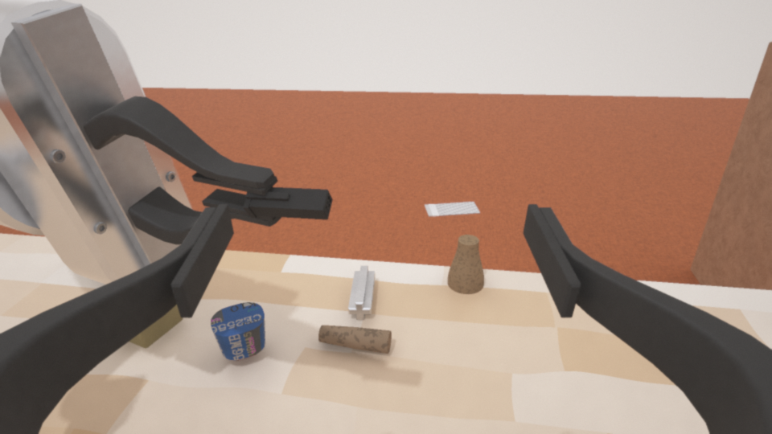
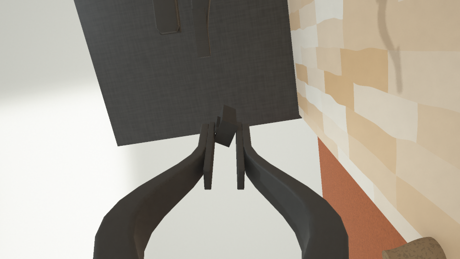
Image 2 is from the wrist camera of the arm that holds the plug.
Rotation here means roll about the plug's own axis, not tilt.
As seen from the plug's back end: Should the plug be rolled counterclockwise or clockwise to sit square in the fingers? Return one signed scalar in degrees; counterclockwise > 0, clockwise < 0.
22

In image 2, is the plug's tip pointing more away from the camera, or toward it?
away

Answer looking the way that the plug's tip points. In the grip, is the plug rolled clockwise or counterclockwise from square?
clockwise

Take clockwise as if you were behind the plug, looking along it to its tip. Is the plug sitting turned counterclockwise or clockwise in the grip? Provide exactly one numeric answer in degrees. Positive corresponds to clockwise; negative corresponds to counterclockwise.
22

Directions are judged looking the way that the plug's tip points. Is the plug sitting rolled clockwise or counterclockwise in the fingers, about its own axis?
clockwise
